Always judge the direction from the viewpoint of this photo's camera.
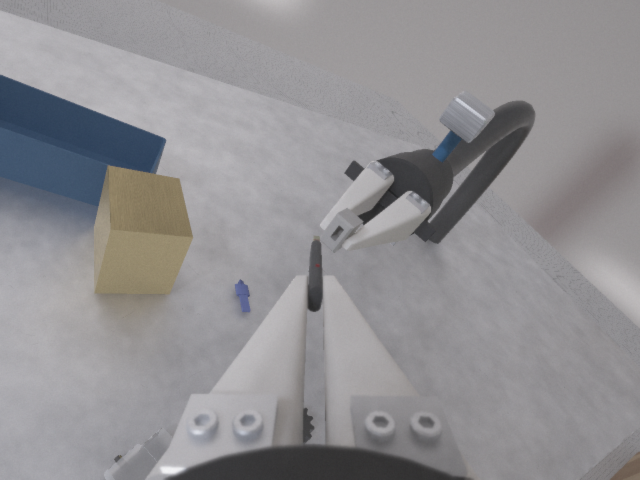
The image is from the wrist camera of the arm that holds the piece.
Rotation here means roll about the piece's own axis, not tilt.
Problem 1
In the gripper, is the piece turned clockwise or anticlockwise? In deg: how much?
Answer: 8° clockwise
